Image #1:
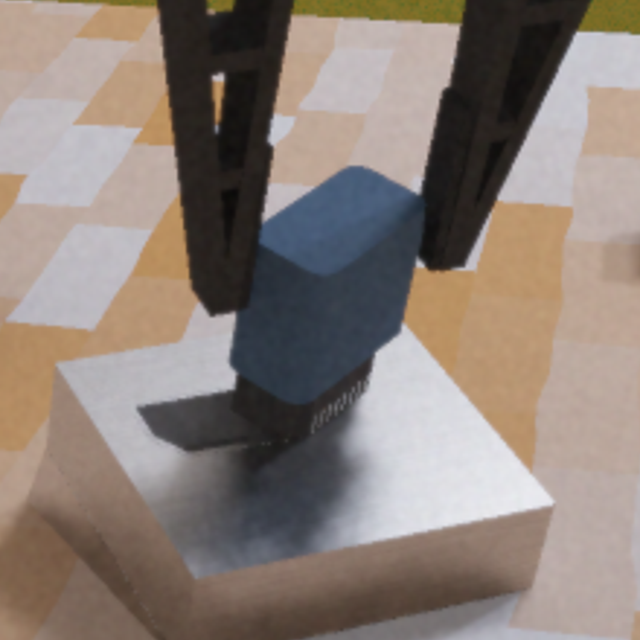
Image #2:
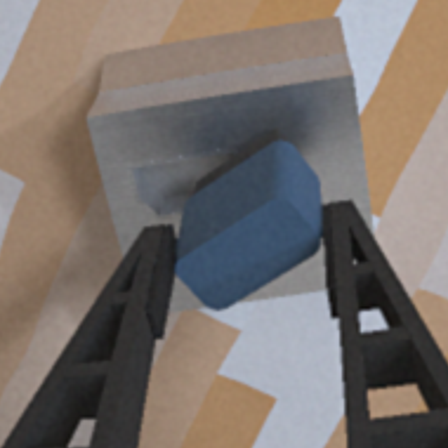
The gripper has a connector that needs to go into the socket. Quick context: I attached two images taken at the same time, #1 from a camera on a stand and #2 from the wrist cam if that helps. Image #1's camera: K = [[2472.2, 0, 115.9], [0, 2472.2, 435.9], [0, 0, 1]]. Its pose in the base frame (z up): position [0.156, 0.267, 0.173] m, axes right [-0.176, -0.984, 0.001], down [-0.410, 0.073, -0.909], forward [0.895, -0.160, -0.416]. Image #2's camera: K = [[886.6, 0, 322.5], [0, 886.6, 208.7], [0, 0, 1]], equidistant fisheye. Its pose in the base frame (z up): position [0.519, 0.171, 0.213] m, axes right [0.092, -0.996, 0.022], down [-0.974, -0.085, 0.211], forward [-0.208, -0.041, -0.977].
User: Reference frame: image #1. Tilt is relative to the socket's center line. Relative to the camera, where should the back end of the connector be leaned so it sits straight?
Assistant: Away from the camera
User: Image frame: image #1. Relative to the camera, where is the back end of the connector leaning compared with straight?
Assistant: Toward the camera
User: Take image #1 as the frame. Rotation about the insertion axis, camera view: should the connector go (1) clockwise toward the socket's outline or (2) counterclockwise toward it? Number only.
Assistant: 1
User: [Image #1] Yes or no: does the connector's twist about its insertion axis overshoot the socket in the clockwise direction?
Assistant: No
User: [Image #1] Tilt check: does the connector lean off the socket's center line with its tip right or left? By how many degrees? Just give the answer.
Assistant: 0 deg
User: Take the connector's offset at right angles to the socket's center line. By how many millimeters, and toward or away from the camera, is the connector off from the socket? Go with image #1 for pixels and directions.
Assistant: 8 mm away from the camera.
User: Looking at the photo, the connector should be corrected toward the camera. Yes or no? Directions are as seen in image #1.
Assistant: Yes
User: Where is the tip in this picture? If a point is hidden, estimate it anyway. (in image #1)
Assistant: [305, 396]
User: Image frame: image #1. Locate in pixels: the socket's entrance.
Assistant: [219, 419]
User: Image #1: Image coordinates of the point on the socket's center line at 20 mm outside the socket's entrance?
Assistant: [237, 308]
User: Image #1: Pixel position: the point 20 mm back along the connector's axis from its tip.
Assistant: [326, 291]
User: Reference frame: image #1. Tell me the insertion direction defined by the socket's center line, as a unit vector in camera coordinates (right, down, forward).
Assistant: [-0.10, 0.79, 0.61]
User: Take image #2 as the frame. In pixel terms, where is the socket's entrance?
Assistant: [187, 186]
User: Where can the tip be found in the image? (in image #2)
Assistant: [252, 174]
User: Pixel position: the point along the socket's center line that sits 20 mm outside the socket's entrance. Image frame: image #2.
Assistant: [179, 228]
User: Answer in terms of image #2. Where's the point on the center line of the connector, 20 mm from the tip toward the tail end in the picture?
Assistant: [249, 221]
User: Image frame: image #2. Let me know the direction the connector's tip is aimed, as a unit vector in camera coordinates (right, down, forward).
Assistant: [-0.04, -0.50, 0.87]
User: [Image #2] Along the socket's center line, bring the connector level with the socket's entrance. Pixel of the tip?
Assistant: [252, 172]
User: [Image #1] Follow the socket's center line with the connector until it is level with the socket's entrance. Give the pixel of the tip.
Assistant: [305, 400]
